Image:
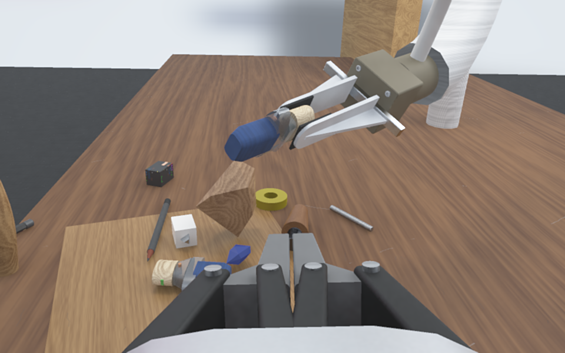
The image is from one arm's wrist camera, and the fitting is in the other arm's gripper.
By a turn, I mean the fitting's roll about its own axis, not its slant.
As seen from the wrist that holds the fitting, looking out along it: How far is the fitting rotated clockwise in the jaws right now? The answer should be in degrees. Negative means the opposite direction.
-8
